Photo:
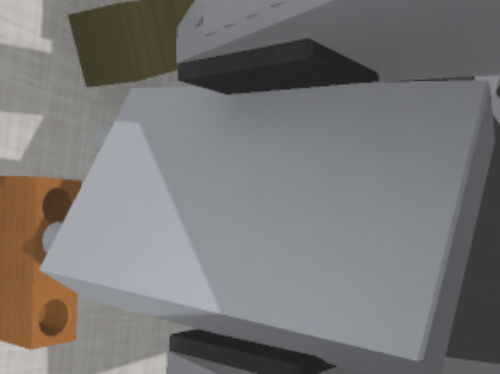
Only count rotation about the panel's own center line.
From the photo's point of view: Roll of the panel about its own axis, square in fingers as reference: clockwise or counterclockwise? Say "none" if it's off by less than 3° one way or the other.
clockwise
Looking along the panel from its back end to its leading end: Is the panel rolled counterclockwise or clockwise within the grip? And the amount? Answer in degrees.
29° clockwise
